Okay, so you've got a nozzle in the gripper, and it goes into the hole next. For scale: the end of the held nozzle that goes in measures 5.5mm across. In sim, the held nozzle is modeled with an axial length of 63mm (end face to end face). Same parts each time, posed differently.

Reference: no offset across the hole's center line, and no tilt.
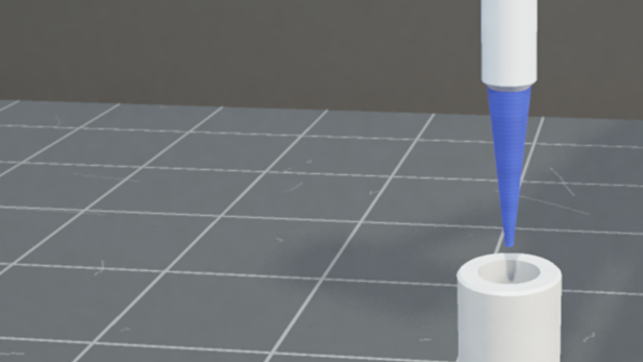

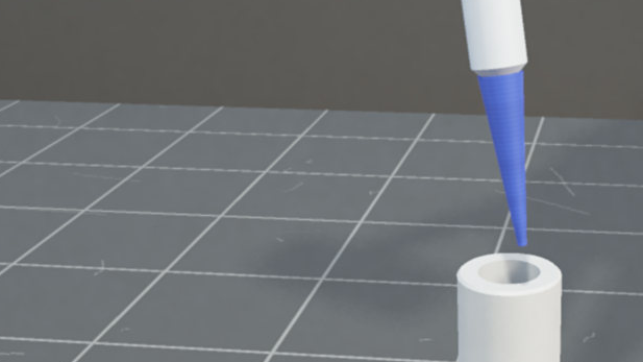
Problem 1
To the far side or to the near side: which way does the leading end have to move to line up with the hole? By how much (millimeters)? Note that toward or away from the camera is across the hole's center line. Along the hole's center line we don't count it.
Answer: far side, 9 mm
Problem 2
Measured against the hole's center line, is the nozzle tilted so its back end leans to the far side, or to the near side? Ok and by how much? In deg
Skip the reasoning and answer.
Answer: far side, 7°

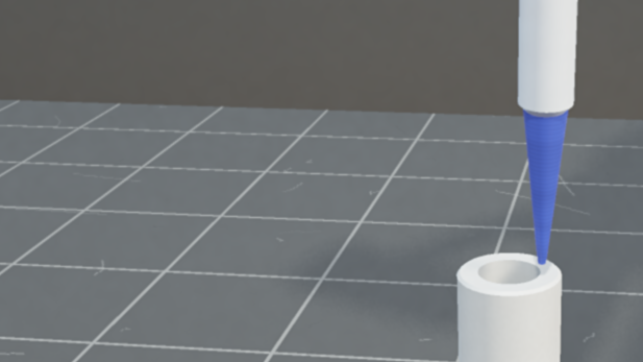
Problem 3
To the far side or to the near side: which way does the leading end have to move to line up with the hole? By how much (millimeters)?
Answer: far side, 2 mm
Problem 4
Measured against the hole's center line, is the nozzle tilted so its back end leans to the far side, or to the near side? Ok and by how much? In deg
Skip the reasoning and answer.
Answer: near side, 6°

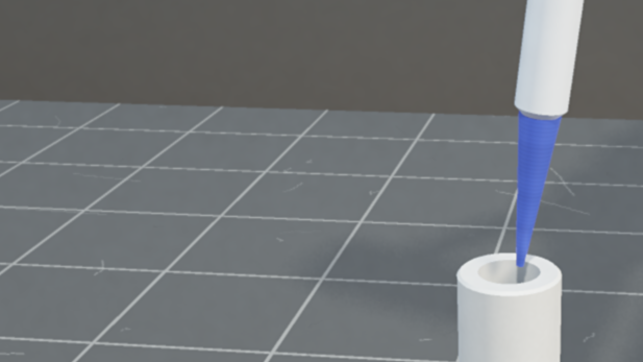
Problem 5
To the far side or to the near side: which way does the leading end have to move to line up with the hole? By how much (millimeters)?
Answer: near side, 2 mm
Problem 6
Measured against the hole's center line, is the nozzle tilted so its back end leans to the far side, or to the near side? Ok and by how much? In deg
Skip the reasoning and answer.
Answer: near side, 2°

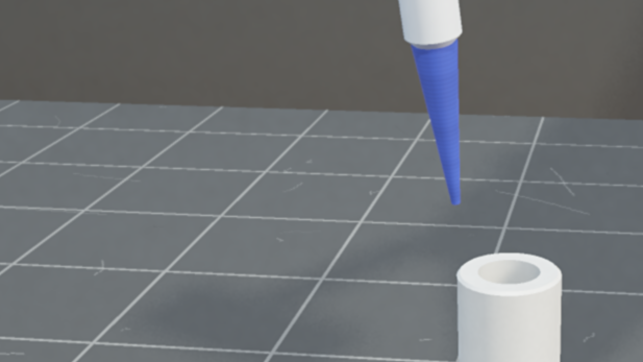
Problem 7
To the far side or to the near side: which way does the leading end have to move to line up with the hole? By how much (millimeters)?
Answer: far side, 4 mm
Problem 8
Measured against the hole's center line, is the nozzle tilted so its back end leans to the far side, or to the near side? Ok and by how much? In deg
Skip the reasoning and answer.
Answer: near side, 7°

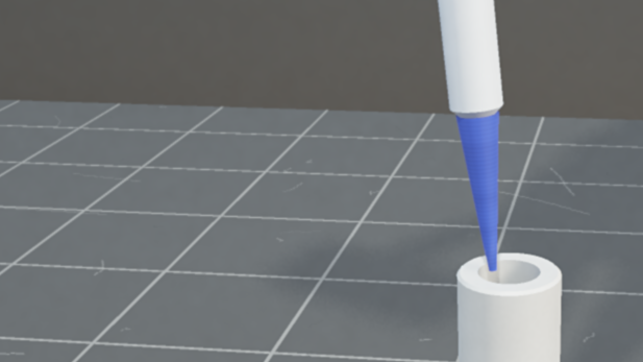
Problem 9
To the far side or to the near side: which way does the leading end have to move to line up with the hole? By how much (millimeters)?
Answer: 0 mm
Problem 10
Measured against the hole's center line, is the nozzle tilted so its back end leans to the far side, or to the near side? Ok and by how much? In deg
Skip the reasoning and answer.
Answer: far side, 3°

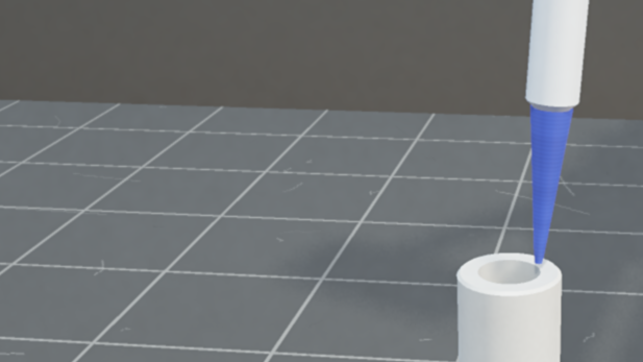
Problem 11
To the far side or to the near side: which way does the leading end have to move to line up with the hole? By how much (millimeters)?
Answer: near side, 1 mm
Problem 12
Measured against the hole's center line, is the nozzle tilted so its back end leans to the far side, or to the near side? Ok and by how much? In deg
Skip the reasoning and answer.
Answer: far side, 2°

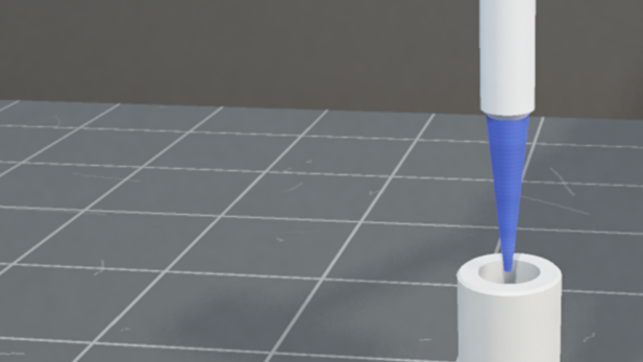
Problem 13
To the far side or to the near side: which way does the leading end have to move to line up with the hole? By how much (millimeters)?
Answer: 0 mm
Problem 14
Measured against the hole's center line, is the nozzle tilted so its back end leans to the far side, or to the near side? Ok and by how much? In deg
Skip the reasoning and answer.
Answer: 0°
